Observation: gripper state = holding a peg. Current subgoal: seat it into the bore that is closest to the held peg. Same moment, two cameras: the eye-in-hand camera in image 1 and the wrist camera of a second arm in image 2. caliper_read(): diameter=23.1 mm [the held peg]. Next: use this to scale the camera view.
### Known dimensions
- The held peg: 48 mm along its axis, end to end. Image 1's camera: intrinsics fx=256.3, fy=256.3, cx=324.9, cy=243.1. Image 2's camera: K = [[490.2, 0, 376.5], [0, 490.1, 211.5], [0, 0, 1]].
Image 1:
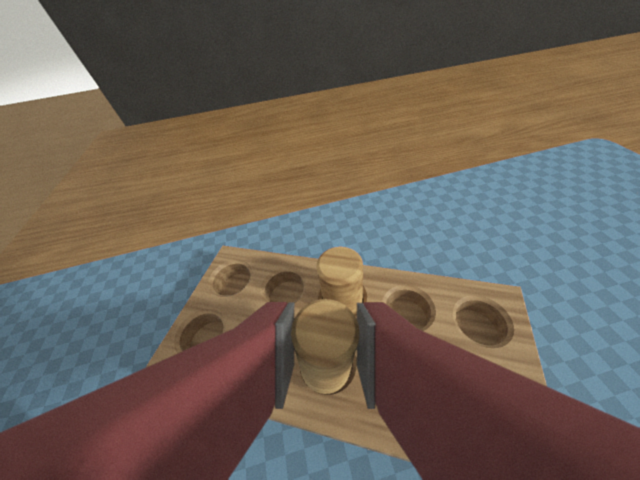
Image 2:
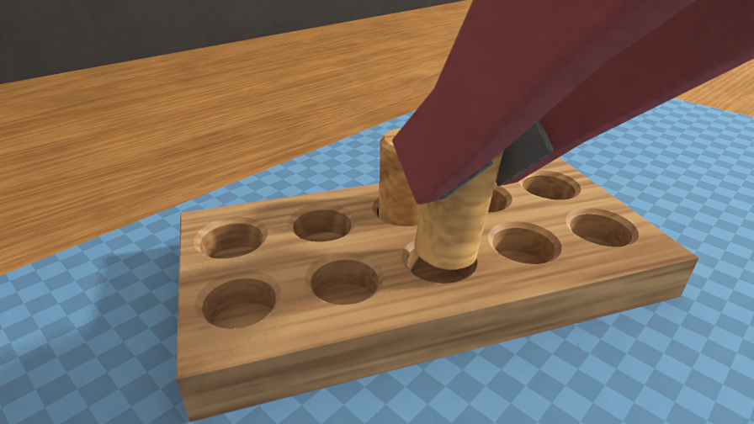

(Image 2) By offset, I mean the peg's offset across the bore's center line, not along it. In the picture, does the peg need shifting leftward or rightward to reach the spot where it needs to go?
It needs shifting leftward.
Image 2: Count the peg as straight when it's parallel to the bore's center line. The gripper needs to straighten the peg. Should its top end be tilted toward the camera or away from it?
toward
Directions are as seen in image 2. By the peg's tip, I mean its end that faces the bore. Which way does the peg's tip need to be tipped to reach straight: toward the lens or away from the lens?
Away from the lens, by 3°.
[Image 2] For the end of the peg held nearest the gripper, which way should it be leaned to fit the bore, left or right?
left
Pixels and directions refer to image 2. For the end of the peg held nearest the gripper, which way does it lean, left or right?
right
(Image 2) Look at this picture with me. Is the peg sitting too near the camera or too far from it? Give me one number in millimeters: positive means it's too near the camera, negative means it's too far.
+3.1 mm
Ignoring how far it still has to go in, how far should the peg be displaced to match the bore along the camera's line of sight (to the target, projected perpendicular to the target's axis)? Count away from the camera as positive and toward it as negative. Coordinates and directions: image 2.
+3.1 mm
